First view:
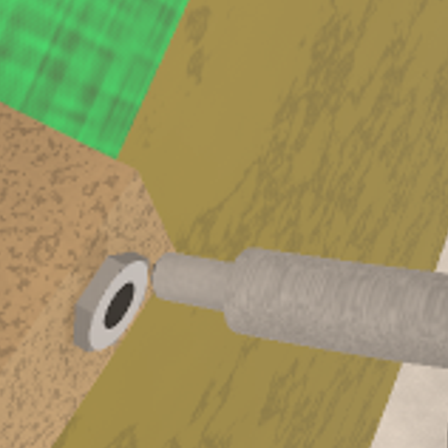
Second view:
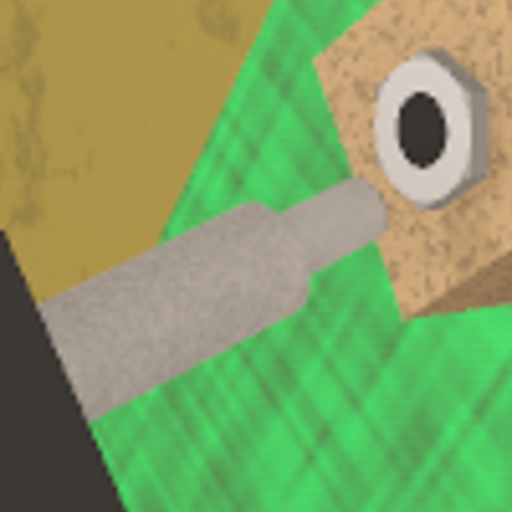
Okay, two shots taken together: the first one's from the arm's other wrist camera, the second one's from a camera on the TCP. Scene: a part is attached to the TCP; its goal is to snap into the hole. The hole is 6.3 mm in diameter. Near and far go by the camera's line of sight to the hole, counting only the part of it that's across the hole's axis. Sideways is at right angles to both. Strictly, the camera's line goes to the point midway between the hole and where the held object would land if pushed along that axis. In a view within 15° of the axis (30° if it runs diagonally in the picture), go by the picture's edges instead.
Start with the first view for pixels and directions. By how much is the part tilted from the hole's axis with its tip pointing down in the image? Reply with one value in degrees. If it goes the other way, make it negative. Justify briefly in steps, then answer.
Tip at [160, 274]
30 mm back along its center line: [411, 316]
If it were straight, that would be at [402, 387]
The difference has a component of 66.2 px up in the image
At about 9.6 px/mm, that's 66.2 / 9.6 = 6.9 mm
Its tail end leans asin(6.9 / 30) = 13° that way, so its tip points down in the image
Answer: 13
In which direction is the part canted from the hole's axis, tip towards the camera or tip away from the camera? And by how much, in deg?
13 degrees away
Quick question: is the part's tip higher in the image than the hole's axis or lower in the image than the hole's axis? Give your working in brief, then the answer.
Tip at [160, 274], hole at [119, 305]
Gap along the axis ≈ 3.8 mm
Pushed straight in, it lands at [132, 260]
Its miss has a component of 46.3 px up in the image
Scale that way ≈ 8.53 px/mm
Offset = 46.3 / 8.53 = 5.4 mm
Answer: Higher
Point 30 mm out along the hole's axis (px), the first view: [352, 420]
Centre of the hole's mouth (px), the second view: [421, 130]
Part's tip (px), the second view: [371, 204]
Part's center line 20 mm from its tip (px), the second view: [180, 303]
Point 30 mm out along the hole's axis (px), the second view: [117, 152]
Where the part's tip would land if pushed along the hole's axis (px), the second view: [406, 200]
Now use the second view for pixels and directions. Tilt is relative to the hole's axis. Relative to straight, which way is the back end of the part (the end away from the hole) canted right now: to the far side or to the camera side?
Far side
